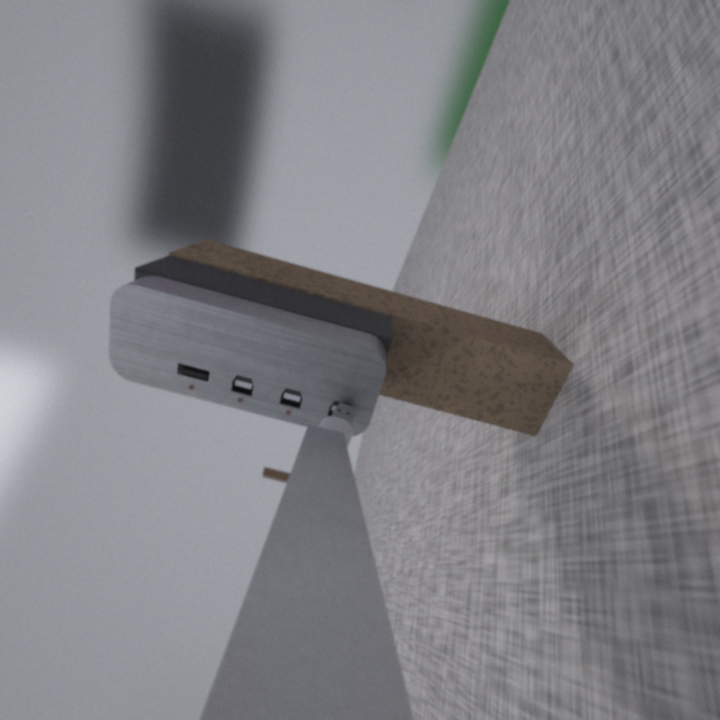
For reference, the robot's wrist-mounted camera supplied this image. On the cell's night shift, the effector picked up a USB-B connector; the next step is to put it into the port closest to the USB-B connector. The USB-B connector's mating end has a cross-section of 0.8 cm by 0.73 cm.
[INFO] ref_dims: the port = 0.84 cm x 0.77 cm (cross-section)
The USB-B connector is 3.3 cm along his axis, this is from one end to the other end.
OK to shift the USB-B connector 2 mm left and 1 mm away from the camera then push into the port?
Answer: No. Swing the USB-B connector's rear end 9° right, pivoting on its tip. Then make that move, and push it straight in.
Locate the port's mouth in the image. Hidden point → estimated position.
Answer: (339, 410)
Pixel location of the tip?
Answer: (344, 412)
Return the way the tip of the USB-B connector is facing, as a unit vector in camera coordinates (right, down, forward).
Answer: [0.21, -0.38, 0.90]
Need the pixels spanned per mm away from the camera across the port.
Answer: 2.2
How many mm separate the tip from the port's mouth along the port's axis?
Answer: 2 mm
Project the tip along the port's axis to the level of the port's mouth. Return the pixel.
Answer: (345, 410)
